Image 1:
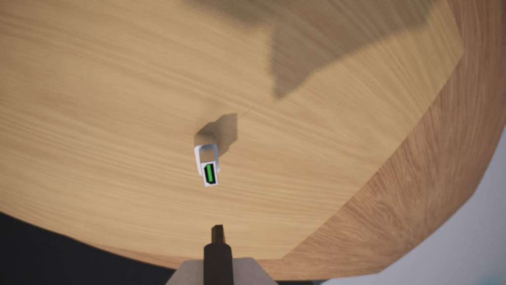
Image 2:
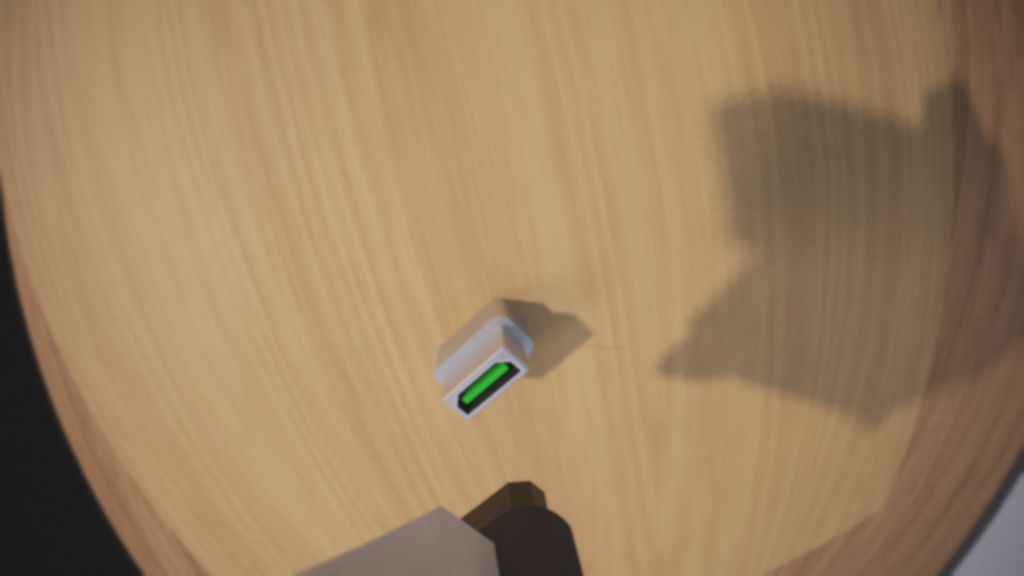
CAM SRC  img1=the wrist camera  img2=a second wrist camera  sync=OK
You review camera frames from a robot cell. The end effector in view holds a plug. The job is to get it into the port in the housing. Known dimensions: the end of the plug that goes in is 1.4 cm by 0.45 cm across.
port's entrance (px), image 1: (209, 174)
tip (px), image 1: (218, 234)
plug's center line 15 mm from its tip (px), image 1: (219, 269)
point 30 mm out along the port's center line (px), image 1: (219, 228)
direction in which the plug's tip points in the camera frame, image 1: [-0.11, -0.56, 0.82]
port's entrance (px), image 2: (485, 386)
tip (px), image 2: (492, 511)
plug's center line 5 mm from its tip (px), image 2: (493, 536)
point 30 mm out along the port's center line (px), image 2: (494, 500)
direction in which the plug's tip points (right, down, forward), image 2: [-0.05, -0.18, 0.98]
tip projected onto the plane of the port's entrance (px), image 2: (482, 384)
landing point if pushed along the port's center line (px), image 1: (208, 174)

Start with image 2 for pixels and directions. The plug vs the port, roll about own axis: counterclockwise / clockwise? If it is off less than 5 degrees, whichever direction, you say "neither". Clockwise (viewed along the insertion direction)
neither

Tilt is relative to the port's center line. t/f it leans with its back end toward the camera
true

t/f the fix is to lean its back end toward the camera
false

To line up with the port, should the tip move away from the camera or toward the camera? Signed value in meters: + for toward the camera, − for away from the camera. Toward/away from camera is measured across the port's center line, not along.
-0.001

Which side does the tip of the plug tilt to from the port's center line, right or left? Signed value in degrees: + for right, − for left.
2

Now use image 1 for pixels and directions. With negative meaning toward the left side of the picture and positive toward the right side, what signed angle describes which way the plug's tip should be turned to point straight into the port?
-8°
